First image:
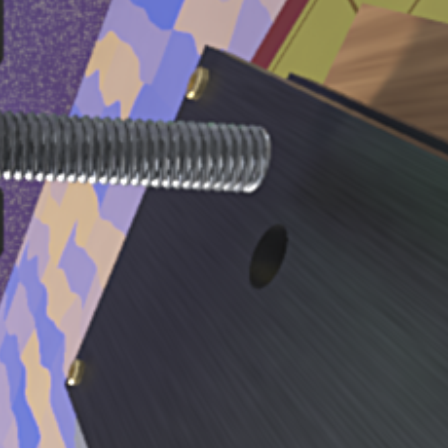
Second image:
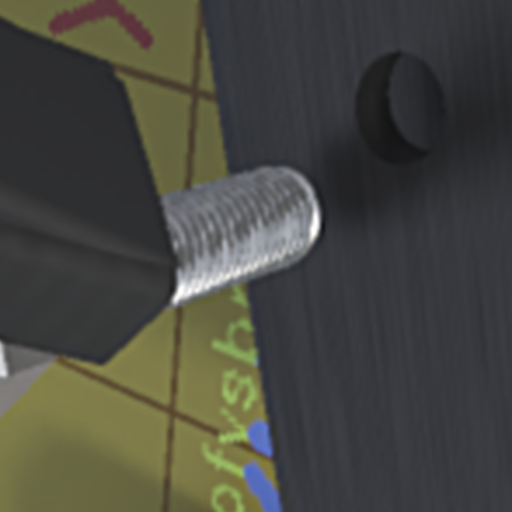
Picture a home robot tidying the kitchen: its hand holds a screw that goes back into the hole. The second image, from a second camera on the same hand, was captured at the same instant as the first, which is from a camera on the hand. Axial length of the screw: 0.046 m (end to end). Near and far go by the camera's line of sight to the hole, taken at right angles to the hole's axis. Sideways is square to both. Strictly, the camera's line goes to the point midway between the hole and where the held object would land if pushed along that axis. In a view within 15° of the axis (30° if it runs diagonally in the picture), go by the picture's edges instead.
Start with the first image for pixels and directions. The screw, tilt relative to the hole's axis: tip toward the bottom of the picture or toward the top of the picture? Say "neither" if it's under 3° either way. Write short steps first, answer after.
Tip at (255, 159)
30 mm back along its center line: (22, 146)
If it were straight, that would be at (29, 89)
The difference has a component of 56.5 px toward the bottom of the picture
At about 8.98 px/mm, that's 56.5 / 8.98 = 6.3 mm
Its rear end leans asin(6.3 / 30) = 12° that way, so its tip points toward the top of the picture
Final answer: Up
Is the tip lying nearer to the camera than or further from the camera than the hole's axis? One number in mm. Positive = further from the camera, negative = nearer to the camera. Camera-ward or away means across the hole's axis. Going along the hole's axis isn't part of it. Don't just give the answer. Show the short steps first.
The first image: tip at (255, 159), hole at (267, 256)
The second image: tip at (277, 216), hole at (399, 109)
Let g be the gap along the axis, d the offset away from the first image's camera, and s the offset downward in the first image
s ≈ -10.5 mm
In the first image it looks 5.6 mm out along the axis: 0.89 g + 0.45 d + 0.02 s = 5.6
In the second image it looks 4.0 mm across the axis (down is positive): 1.0 d + 0.04 s = 4.0
Solving: g = 4.3 mm, d = 4.4 mm
Final answer: 4.4
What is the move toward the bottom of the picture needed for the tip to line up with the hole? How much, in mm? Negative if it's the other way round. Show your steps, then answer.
Tip at (255, 159), hole at (267, 256)
Gap along the axis ≈ 4.3 mm
Pushed straight in, it lands at (285, 169)
Its miss has a component of 89.6 px toward the top of the picture
Scale that way ≈ 8.52 px/mm
Offset = 89.6 / 8.52 = 10.5 mm
Final answer: 10.5
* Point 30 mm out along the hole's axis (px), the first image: (43, 191)
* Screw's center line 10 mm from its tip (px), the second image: (213, 236)
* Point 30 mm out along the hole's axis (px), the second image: (129, 223)
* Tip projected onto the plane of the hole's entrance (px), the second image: (311, 201)
